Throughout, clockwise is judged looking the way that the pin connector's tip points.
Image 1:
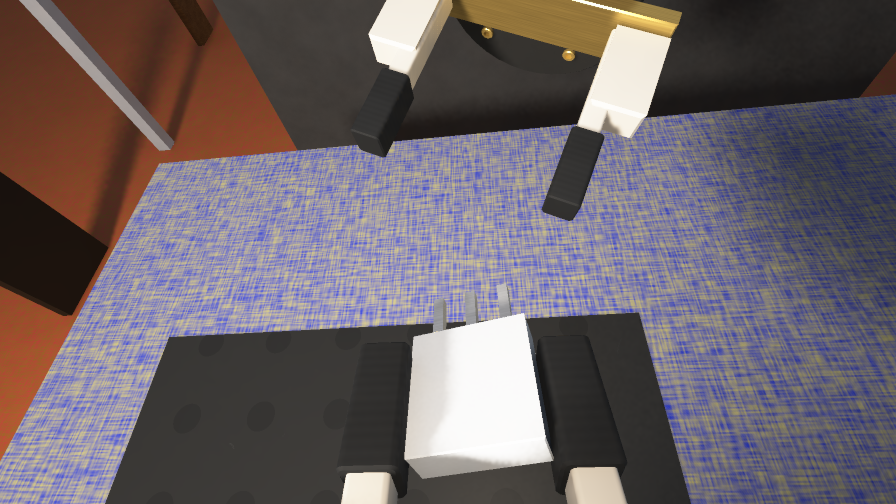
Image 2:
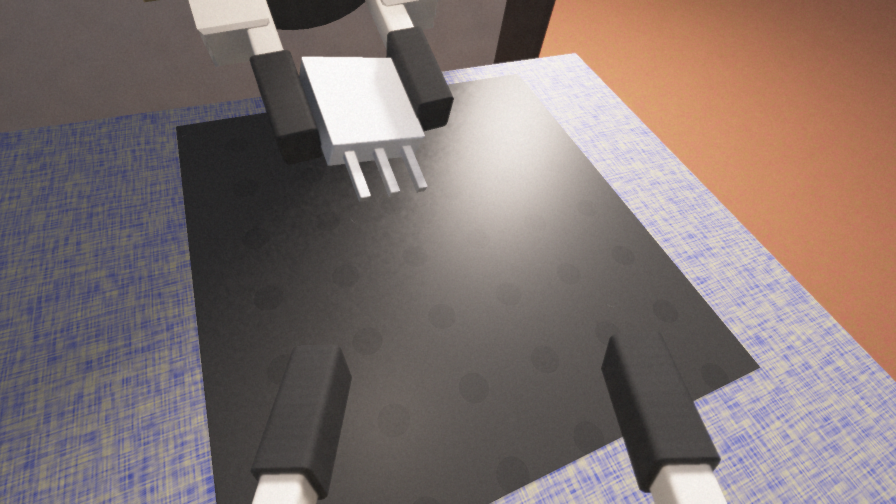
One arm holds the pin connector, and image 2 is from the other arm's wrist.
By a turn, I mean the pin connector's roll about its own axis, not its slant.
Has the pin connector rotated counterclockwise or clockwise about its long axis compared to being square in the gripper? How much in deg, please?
14.8° counterclockwise
